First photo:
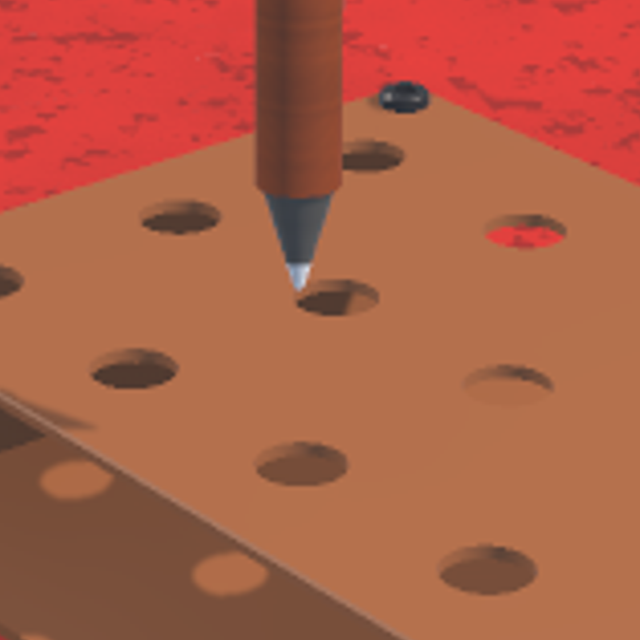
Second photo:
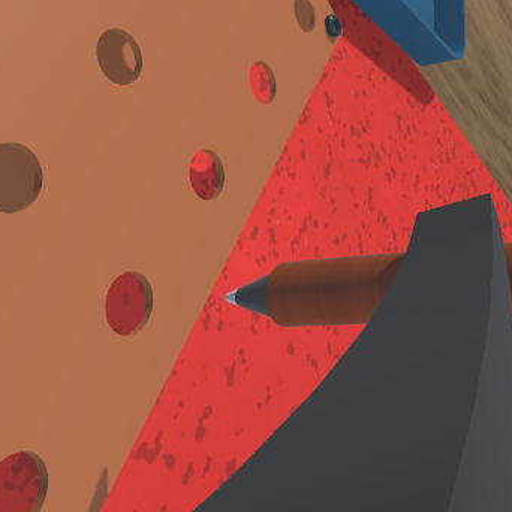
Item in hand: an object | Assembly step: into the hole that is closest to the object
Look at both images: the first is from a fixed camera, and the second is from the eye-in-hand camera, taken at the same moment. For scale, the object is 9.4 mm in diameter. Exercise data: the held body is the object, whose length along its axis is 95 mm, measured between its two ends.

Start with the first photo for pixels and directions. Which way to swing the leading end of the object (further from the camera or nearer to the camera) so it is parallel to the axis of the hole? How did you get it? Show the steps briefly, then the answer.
If it were straight, the object would be seen about 65° from end-on
It's seen about 70° from end-on
Its tail end leans 70 - 65 = 5° further from the camera, so its leading end points nearer to the camera
=> Further
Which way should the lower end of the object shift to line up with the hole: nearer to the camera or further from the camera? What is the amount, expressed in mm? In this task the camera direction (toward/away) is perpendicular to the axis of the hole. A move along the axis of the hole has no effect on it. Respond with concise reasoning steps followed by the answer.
The first photo: leading end at (298, 287), hole at (301, 464)
The second photo: leading end at (226, 297), hole at (130, 303)
Let g be the gap along the axis, d the offset away from the first photo's camera, and s the offset to the right in the first photo
s ≈ -0.3 mm
In the first photo it looks 19.1 mm out along the axis: 0.88 g + 0.47 d = 19.1
In the second photo it looks 14.0 mm out along the axis: 0.71 g - 0.69 d - 0.14 s = 14.0
Solving: g = 21.0 mm, d = 1.4 mm
=> 1.4 mm nearer
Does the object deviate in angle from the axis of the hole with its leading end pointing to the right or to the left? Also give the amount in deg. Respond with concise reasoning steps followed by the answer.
Leading end at (298, 287)
30 mm back along its center line: (298, 21)
If it were straight, that would be at (299, 29)
The difference has a component of 0.4 px to the left
At about 9.54 px/mm, that's 0.4 / 9.54 = 0.0 mm
Its tail end leans asin(0.0 / 30) = 0° that way
=> 0 deg
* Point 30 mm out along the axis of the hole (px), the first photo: (301, 216)
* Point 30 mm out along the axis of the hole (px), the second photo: (279, 289)
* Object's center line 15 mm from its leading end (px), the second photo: (303, 292)
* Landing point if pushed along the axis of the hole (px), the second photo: (124, 306)
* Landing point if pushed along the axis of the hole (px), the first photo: (298, 458)
